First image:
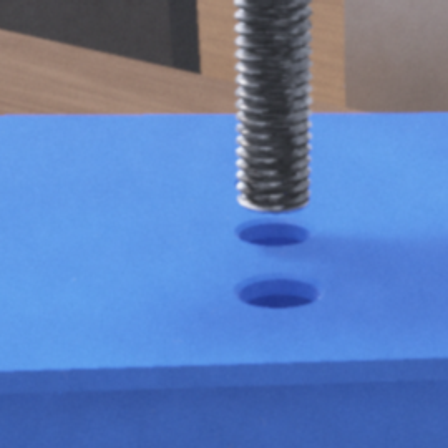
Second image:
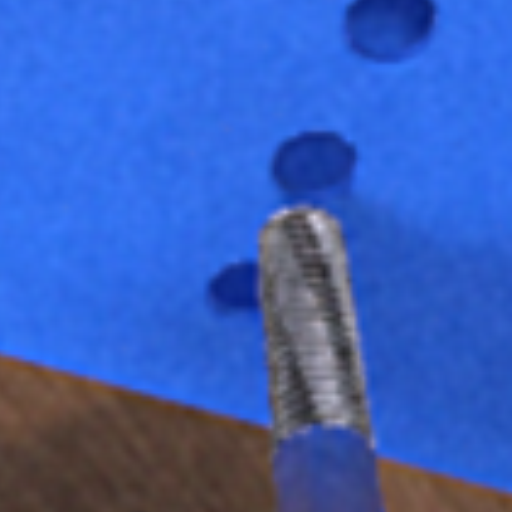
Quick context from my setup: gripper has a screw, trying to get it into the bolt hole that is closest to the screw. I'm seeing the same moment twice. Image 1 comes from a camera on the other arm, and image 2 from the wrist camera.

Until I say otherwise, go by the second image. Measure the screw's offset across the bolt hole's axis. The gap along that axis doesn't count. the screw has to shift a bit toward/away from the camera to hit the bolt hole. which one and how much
toward, 5.6 mm

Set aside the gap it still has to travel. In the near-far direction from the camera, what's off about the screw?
It's too far from the camera.

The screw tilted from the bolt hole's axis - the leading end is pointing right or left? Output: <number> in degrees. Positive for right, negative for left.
-1

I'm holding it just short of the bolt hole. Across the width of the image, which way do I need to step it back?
To the right.

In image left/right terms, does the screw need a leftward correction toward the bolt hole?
No
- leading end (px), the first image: (274, 202)
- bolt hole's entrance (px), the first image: (275, 231)
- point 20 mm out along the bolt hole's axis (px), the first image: (271, 113)
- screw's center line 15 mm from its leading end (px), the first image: (273, 110)
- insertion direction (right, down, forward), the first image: [-0.03, 0.88, 0.48]
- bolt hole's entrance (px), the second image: (316, 170)
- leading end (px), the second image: (300, 236)
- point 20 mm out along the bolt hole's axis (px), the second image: (326, 266)
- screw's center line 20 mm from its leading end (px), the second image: (312, 344)
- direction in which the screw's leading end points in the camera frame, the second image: [-0.02, -0.53, 0.85]
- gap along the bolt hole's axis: 0.0073 m
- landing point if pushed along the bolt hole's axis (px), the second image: (297, 203)
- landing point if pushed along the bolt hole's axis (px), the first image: (275, 245)

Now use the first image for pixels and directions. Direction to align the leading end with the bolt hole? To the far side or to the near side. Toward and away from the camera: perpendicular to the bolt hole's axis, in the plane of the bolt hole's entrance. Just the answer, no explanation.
far side

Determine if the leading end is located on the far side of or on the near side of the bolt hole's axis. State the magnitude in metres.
0.0064 m to the near side
